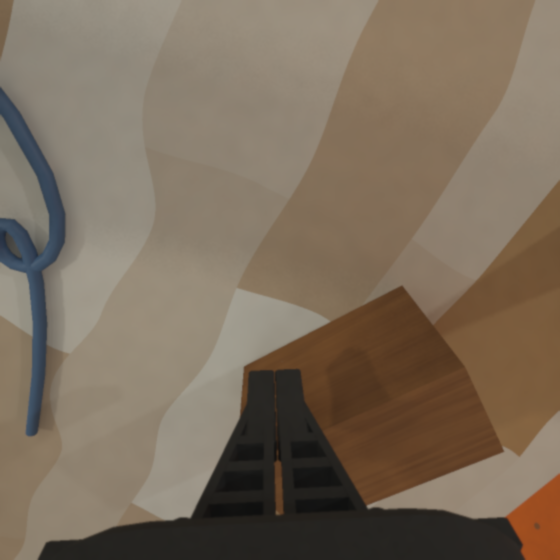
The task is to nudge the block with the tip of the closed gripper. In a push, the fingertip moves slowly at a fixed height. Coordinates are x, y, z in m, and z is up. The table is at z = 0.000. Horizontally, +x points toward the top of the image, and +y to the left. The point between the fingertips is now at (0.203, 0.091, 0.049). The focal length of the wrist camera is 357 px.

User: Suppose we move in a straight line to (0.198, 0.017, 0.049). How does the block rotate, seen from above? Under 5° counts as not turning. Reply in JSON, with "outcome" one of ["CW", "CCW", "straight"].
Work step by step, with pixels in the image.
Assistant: The push goes from (274, 378) to (475, 384).
In the image, it goes mostly right.
The center of mass is at (353, 402). Projected to the push's height, it's at (363, 437).
The push's line passes above the center of mass.
Pushing right, above the center of mass, turns it clockwise.
Answer: {"outcome": "CW"}

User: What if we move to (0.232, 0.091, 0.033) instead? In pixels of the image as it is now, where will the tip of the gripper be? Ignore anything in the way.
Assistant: (273, 287)

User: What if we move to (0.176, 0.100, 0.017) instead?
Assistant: (255, 378)
